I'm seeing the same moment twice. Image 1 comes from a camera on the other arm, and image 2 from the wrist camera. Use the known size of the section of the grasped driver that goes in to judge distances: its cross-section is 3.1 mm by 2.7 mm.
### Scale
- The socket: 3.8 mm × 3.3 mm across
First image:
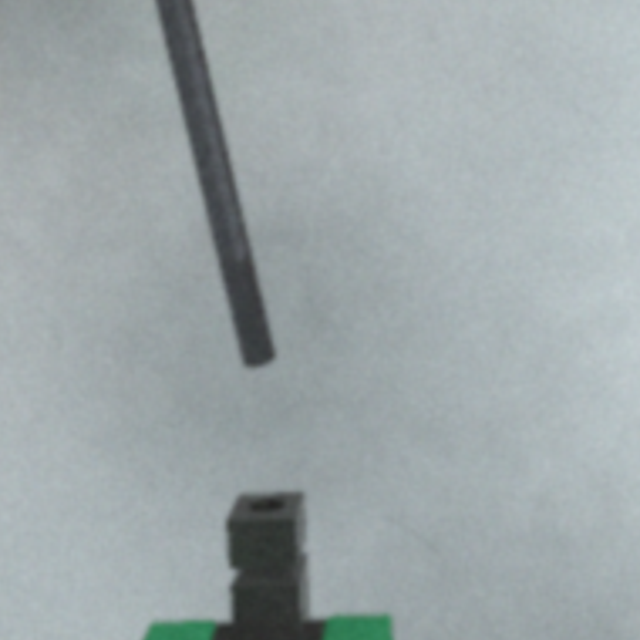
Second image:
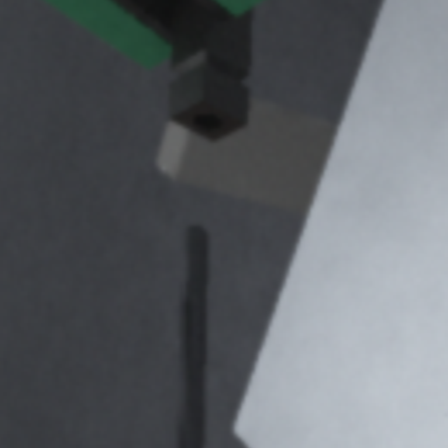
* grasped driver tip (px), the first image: (260, 362)
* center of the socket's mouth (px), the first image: (266, 505)
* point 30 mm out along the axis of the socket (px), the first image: (249, 186)
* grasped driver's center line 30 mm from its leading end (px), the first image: (182, 36)
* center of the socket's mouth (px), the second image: (208, 121)
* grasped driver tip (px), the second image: (195, 231)
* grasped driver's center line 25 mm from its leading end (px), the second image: (190, 427)
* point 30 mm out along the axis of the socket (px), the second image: (197, 367)
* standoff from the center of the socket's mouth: 1.40 cm
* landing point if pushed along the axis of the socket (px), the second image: (200, 119)
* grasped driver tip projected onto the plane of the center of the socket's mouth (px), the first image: (267, 509)

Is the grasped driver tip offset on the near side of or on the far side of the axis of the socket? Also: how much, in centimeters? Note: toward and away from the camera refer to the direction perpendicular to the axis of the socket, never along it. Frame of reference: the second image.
near side, 0.04 cm

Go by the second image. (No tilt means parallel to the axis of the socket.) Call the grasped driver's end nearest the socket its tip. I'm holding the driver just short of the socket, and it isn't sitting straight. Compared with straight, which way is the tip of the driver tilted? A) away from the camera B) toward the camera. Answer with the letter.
A

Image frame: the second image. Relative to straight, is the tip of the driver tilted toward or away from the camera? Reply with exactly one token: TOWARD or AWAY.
AWAY

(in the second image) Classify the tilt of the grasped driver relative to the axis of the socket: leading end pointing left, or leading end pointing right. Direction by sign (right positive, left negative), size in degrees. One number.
-1.0

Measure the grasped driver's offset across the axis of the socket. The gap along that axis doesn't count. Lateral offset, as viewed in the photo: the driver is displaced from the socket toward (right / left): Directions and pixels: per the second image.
Left

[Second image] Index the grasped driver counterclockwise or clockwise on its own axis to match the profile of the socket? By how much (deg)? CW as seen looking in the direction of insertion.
Hard to tell from this view: probably between 3.0° counterclockwise and 34.0° counterclockwise. I'd look again from closer, or from another side.

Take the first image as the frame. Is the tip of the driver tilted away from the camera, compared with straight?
Yes

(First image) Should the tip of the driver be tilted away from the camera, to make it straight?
No
